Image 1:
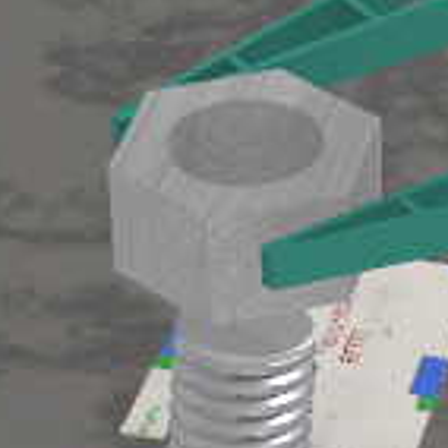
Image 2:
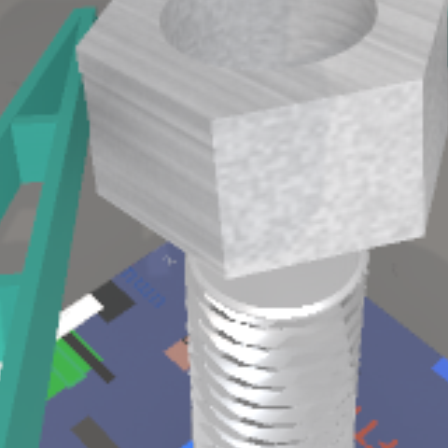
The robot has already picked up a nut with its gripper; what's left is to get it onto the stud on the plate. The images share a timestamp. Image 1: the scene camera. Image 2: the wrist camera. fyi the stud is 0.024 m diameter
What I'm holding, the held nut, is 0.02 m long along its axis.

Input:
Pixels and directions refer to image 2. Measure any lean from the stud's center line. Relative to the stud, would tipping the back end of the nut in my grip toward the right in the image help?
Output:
Yes
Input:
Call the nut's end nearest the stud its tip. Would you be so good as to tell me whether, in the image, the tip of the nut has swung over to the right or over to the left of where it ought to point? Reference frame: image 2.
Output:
It has swung 4° over to the right.
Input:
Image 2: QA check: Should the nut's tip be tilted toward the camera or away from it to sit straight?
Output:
The tip should be tilted 8° away from the camera.
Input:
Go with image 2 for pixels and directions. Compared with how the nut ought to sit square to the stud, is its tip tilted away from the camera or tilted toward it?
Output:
Toward it
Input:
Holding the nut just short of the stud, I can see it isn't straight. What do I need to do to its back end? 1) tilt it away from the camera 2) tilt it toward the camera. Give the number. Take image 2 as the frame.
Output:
2
